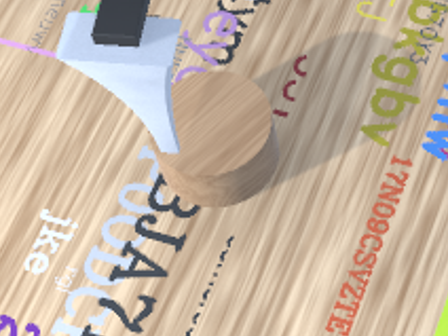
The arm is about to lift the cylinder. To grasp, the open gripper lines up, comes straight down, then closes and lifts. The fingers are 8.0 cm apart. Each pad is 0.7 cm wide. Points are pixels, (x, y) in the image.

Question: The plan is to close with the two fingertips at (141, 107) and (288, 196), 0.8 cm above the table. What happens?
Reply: It's held firmly, and lifts cleanly.
